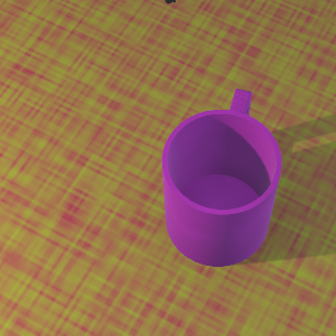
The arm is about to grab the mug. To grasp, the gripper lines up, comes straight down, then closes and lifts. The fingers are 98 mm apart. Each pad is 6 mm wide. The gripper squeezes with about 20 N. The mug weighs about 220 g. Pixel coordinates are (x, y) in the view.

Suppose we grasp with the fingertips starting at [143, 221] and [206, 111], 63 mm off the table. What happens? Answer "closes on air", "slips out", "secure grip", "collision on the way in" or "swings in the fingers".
slips out
